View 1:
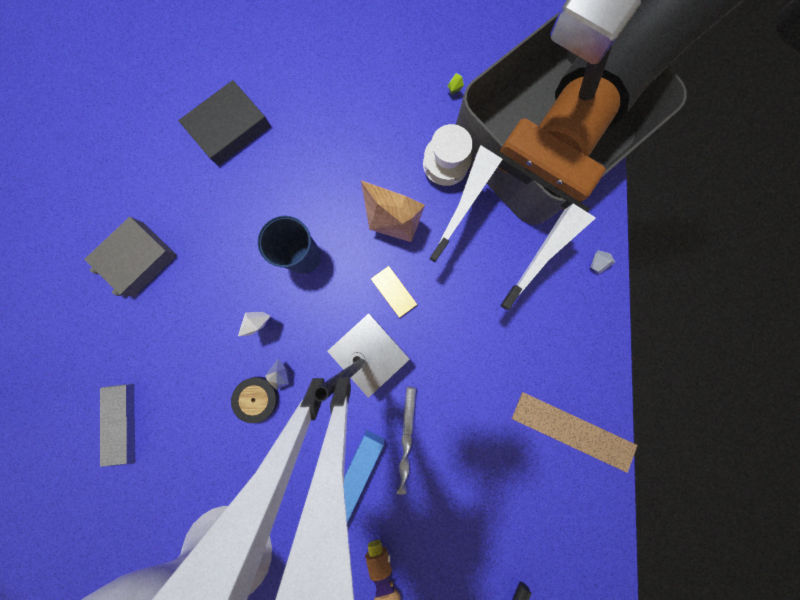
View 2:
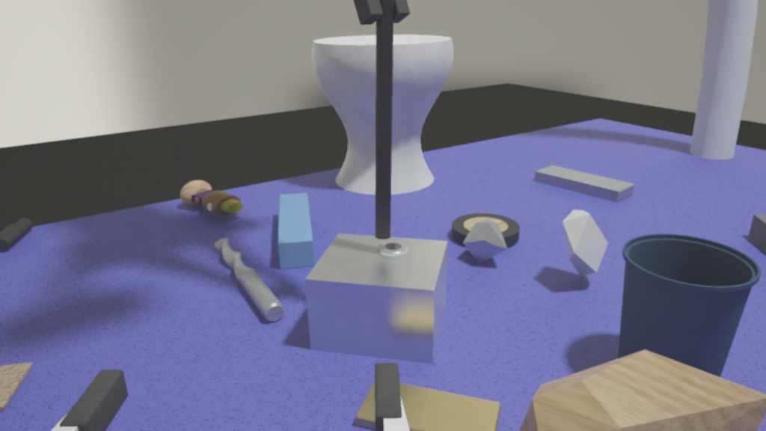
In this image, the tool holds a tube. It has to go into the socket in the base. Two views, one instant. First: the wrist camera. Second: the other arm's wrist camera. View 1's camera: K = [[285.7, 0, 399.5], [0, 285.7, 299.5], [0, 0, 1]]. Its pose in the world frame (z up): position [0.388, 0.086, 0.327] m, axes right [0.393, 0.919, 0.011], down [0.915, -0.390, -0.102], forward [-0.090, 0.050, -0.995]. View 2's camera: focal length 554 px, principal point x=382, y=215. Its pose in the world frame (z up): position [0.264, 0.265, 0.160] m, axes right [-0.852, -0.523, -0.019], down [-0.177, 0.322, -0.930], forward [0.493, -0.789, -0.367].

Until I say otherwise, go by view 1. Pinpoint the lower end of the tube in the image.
x=361, y=362

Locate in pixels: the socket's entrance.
x=356, y=360

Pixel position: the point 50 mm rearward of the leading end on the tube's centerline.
x=351, y=370

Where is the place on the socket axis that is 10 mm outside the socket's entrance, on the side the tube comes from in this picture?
x=355, y=361

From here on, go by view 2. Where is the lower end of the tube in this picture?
x=382, y=236

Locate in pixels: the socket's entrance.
x=392, y=246

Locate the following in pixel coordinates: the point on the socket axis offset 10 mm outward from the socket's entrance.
x=392, y=228

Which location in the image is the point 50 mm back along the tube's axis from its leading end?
x=383, y=142

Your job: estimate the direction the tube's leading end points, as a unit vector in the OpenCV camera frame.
[-0.01, 0.94, 0.34]

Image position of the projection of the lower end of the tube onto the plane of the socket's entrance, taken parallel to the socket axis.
x=383, y=248

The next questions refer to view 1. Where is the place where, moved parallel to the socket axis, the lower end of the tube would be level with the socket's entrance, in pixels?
x=362, y=362

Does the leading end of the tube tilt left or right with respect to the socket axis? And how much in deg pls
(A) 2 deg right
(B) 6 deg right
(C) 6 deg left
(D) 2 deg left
A

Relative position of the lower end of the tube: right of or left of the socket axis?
Right
